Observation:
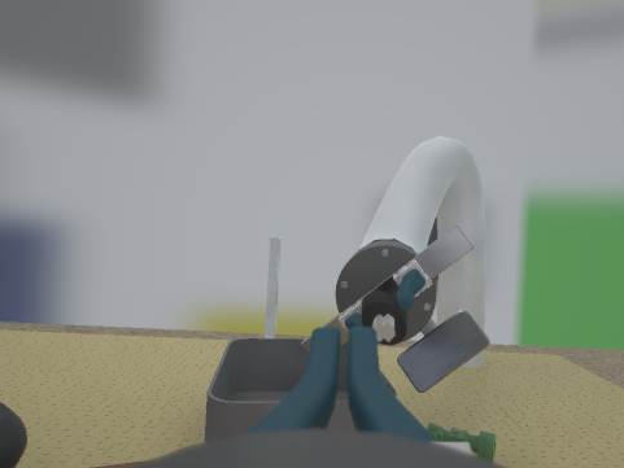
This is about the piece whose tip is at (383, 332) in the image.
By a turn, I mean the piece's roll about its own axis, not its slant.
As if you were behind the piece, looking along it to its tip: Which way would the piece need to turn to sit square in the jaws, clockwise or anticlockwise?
Anticlockwise
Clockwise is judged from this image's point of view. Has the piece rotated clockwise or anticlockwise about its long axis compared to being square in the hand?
Anticlockwise
